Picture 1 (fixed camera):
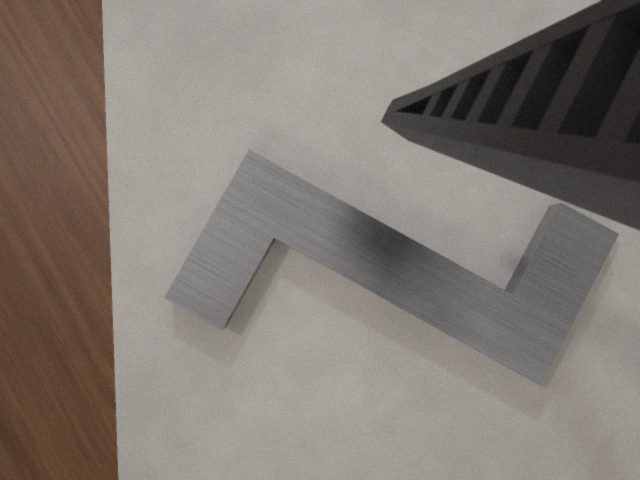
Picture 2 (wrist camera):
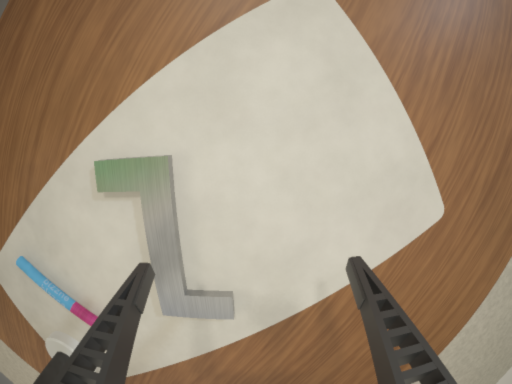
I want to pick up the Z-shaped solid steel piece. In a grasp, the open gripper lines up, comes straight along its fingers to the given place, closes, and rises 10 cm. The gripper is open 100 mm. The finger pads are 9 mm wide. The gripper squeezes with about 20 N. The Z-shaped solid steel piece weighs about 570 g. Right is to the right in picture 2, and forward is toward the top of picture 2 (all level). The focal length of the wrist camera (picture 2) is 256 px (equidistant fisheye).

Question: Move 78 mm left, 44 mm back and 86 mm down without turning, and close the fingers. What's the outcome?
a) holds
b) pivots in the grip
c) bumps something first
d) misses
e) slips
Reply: a

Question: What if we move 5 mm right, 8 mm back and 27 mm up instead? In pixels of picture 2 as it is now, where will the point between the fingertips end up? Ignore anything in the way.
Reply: [258, 316]

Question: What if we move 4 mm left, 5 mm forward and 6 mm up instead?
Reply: [237, 266]

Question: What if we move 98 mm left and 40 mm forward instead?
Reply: [68, 189]

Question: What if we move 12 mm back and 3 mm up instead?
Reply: [248, 293]

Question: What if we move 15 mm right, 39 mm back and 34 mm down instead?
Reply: [272, 292]

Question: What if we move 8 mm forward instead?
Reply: [247, 255]

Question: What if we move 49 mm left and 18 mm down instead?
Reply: [165, 250]

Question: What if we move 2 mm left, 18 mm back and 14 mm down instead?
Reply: [245, 284]
